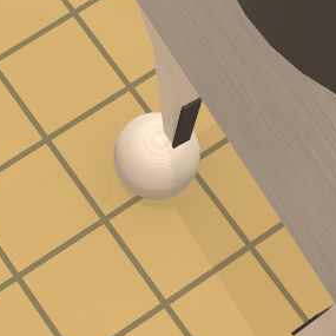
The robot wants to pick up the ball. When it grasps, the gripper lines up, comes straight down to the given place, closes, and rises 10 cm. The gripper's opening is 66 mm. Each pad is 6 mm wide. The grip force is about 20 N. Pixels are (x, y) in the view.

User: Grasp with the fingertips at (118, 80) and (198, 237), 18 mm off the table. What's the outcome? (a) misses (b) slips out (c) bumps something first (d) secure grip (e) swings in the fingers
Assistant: d
